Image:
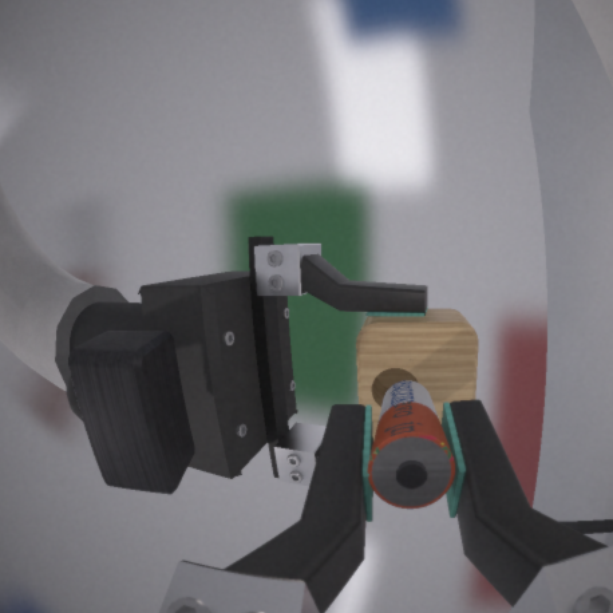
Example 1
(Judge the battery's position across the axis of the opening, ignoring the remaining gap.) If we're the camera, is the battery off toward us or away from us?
away from us
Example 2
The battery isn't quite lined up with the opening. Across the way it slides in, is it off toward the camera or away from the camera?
away
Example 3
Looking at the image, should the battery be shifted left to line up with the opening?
Yes
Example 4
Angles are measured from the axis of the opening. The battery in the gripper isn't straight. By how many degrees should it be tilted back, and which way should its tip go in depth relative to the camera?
12°, tip toward the camera
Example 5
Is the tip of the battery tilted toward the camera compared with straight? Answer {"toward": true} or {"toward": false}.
{"toward": false}
